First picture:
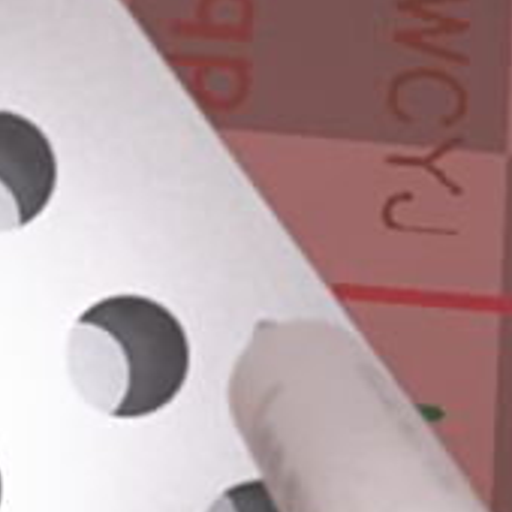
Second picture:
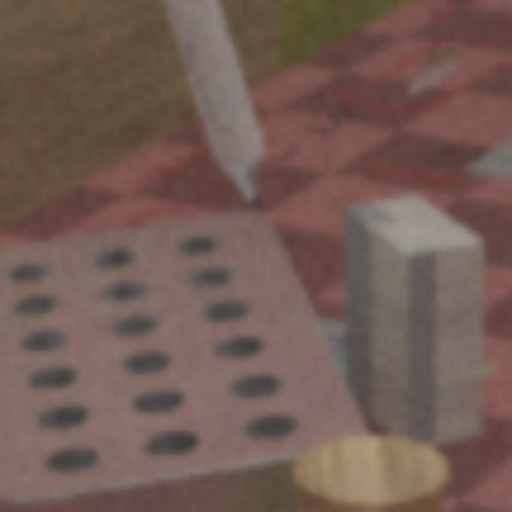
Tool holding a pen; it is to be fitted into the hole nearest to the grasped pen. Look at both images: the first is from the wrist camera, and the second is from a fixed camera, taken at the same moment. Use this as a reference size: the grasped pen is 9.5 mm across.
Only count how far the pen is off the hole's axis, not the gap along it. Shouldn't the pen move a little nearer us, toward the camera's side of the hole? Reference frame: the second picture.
No

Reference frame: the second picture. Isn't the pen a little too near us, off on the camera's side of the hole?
Yes

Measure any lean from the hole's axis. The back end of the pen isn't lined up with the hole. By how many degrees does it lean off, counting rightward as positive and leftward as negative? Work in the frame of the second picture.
-8.9°

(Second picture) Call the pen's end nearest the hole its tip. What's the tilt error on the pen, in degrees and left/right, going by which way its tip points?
8.9° right

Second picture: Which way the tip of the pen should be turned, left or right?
It should be turned to the left.

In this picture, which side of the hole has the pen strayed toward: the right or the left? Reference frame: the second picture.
It has strayed toward the right.

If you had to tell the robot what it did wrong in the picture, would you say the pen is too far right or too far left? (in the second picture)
I'd say it's too far right.

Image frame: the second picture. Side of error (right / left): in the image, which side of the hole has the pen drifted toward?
Right

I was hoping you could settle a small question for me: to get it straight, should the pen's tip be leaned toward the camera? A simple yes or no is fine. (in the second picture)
Yes

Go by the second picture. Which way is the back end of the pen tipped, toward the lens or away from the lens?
Toward the lens
